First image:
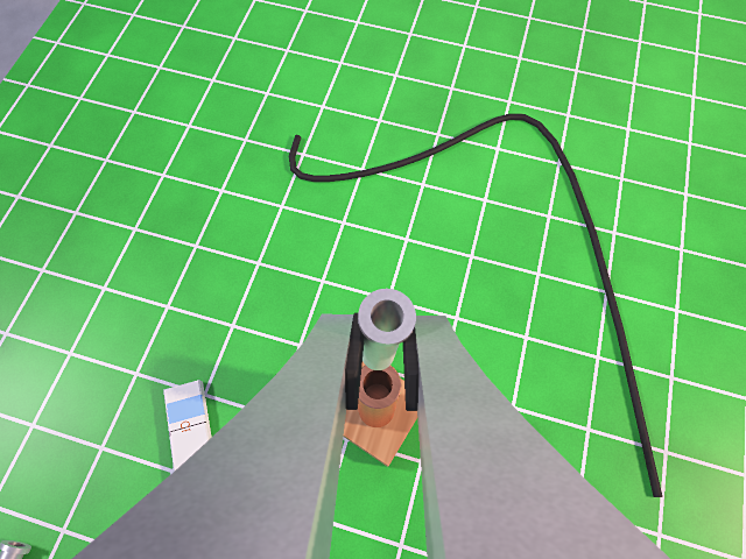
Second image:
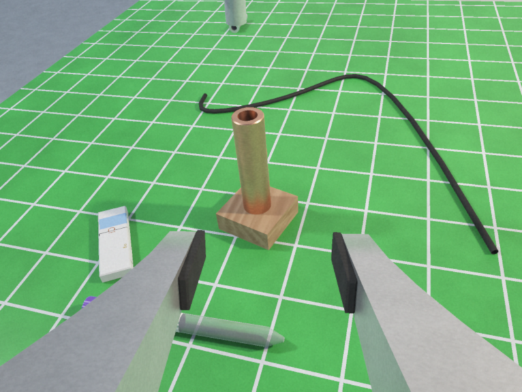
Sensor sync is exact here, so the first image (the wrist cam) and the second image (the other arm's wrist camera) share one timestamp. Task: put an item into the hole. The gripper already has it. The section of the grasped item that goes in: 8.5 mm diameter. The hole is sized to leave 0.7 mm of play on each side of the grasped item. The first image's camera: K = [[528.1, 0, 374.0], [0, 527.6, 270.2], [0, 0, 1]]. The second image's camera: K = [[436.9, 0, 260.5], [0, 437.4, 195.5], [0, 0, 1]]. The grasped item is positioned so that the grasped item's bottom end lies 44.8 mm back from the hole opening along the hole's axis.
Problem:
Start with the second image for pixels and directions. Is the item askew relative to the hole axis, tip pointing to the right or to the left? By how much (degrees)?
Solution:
Left, 3°

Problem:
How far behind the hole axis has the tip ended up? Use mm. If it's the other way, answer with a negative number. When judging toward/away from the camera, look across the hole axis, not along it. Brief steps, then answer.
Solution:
Tip at (236, 22), hole at (247, 115)
Gap along the axis ≈ 44.8 mm
Pushed straight in, it lands at (246, 115)
Its miss has a component of 0.3 px toward the viewer
Scale that way ≈ 1.1 px/mm
Offset = 0.3 / 1.1 = 0.3 mm
=> -0.3
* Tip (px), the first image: (377, 354)
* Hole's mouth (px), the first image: (377, 384)
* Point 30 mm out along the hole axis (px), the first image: (378, 365)
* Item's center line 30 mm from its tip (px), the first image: (386, 320)
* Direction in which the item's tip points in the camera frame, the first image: [-0.05, 0.38, 0.93]
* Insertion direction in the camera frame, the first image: [0.00, 0.38, 0.92]
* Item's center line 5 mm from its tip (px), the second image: (235, 9)
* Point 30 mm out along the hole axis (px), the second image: (240, 55)
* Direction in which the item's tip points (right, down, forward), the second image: [0.03, 0.74, 0.67]
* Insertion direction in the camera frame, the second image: [0.07, 0.74, 0.67]
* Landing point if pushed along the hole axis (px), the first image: (376, 385)

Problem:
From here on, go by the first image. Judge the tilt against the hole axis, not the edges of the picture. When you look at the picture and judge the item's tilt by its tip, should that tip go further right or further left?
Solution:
The tip should go further right.

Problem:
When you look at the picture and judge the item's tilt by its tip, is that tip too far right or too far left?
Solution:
The tip is too far left.
